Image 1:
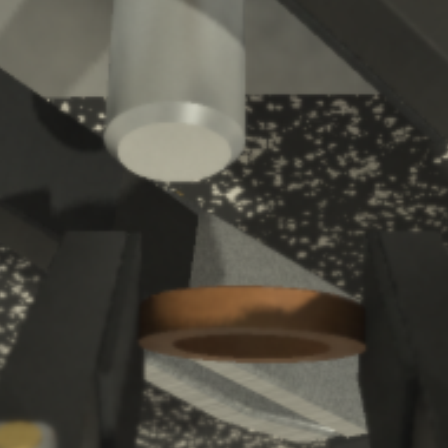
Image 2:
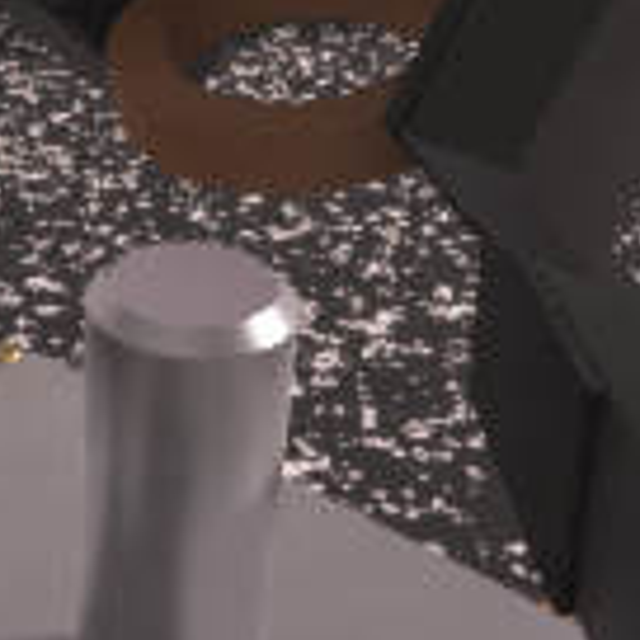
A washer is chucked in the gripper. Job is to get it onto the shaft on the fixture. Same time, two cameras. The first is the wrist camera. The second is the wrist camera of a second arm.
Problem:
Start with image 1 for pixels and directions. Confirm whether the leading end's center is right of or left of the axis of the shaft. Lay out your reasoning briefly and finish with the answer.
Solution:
Leading end at (252, 308), shaft at (174, 153)
Gap along the axis ≈ 23.3 mm
Pushed straight on, it lands at (251, 159)
Its miss has a component of 77.7 px right
Scale that way ≈ 7.05 px/mm
Offset = 77.7 / 7.05 = 11.0 mm
Final answer: Right
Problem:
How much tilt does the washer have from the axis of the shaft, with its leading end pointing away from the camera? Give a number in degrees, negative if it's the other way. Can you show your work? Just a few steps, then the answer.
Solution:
If it were straight, the washer would be seen about 65° from end-on
It's seen about 79° from end-on
Its tail end leans 79 - 65 = 14° away from the camera, so its leading end points towards the camera
Final answer: -14
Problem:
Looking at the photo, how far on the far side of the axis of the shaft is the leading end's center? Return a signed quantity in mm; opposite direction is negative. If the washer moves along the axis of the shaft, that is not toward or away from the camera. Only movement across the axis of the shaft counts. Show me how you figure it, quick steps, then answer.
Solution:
Image 1: leading end at (252, 308), shaft at (174, 153)
Image 2: leading end at (302, 85), shaft at (193, 282)
Let g be the gap along the axis, d the offset away from image 1's camera, and s the offset to the right in image 1
s ≈ 11.0 mm
In image 1 it looks 20.3 mm out along the axis: 0.85 g + 0.53 d - 0.02 s = 20.3
In image 2 it looks 16.3 mm out along the axis: 0.87 g - 0.38 d - 0.31 s = 16.3
Solving: g = 23.3 mm, d = 1.4 mm
Final answer: +1.4
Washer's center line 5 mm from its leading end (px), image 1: (251, 345)
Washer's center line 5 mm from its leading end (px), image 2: (298, 31)
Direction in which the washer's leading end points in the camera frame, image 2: [0.13, 0.77, 0.63]
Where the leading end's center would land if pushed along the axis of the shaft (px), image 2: (278, 332)
